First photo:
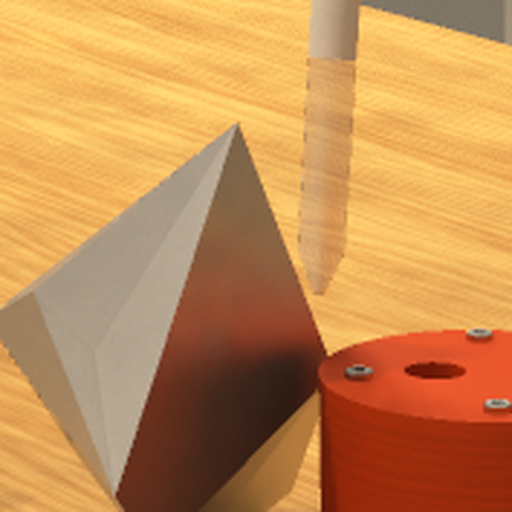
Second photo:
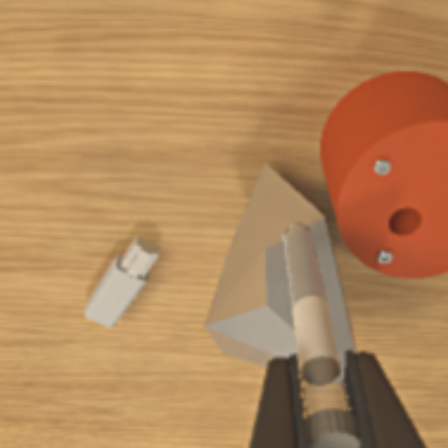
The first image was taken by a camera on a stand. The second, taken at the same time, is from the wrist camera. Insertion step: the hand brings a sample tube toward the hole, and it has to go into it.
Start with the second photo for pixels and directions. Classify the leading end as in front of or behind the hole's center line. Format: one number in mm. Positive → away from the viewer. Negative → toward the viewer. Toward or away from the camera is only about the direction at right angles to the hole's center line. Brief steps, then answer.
The second photo: leading end at (296, 224), hole at (405, 221)
The first photo: leading end at (318, 292), hole at (435, 370)
Let g be the gap along the axis, d the offset away from the second photo's camera, and s the offset to the right in the second photo
s ≈ -36.9 mm
In the second photo it looks -13.2 mm out along the axis: 0.62 g + 0.77 d + 0.1 s = -13.2
In the first photo it looks 15.9 mm out along the axis: 0.96 g - 0.24 d - 0.13 s = 15.9
Solving: g = 7.1 mm, d = -18.0 mm
=> -18.0

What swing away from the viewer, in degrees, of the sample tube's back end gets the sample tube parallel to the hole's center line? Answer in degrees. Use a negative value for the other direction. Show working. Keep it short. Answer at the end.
If it were straight, the sample tube would be seen about 36° from end-on
It's seen about 29° from end-on
Its back end leans 36 - 29 = 7° toward the viewer, so its leading end points away from the viewer
=> 7

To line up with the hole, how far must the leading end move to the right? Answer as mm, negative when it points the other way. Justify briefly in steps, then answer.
Leading end at (296, 224), hole at (405, 221)
Gap along the axis ≈ 7.1 mm
Pushed straight in, it lands at (294, 212)
Its miss has a component of 103.9 px to the left
Scale that way ≈ 2.81 px/mm
Offset = 103.9 / 2.81 = 37.0 mm
=> 37.0
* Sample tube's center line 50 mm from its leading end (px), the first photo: (332, 51)
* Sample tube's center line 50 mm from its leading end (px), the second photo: (311, 313)
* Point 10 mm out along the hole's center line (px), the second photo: (411, 238)
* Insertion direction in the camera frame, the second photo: [-0.04, -0.69, 0.72]
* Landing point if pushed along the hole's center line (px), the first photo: (319, 325)
